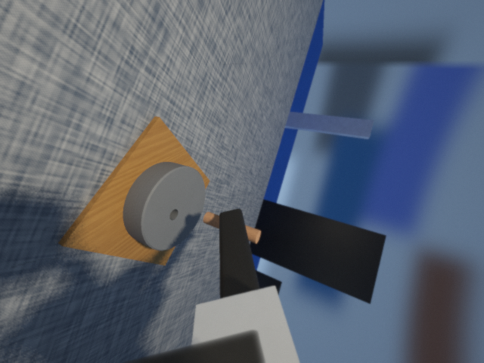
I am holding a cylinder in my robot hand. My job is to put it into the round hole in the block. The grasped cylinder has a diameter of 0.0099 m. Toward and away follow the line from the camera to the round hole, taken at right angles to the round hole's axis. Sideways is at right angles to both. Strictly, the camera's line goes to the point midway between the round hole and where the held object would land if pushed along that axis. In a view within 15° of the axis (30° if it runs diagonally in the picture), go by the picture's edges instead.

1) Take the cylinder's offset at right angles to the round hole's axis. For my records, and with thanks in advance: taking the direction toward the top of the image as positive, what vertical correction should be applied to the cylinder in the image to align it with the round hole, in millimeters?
-7.9 mm
